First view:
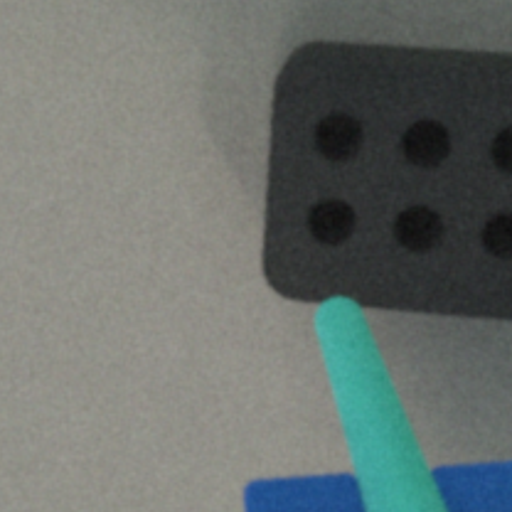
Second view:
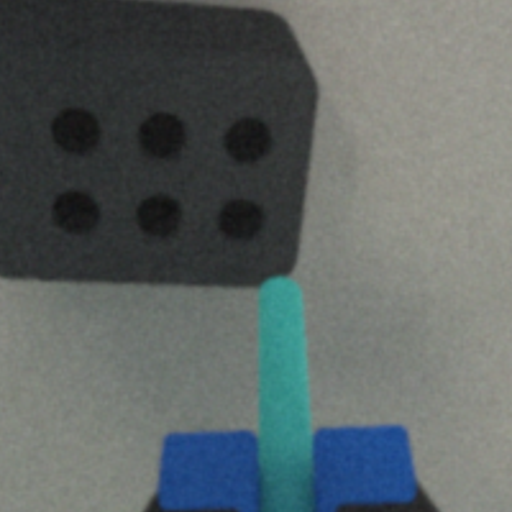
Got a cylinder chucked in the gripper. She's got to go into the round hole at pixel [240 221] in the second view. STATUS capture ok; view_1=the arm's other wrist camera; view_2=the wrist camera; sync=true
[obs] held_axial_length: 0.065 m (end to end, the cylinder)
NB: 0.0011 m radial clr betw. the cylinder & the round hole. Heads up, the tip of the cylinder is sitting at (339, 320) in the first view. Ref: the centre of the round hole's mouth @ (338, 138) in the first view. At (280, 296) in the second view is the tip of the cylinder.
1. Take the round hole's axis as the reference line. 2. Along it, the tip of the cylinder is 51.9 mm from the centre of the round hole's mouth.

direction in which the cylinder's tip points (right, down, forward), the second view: [-0.02, -0.60, 0.80]
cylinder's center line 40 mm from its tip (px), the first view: (393, 477)
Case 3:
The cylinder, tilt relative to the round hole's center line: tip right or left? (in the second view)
right
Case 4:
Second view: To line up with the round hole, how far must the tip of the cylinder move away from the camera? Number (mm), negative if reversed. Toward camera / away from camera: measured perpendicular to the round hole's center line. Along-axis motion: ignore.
12.7
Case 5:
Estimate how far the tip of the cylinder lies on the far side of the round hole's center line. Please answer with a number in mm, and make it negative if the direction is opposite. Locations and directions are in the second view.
-12.7
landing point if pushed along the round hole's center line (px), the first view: (340, 217)
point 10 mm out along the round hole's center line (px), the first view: (338, 148)
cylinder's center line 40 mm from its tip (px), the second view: (286, 488)
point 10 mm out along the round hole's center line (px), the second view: (246, 246)
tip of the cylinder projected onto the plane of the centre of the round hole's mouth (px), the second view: (239, 148)
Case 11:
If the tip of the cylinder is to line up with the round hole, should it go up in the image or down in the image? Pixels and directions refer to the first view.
up
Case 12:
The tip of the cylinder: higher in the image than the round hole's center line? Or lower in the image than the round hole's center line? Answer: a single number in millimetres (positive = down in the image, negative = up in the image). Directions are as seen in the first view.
13.0
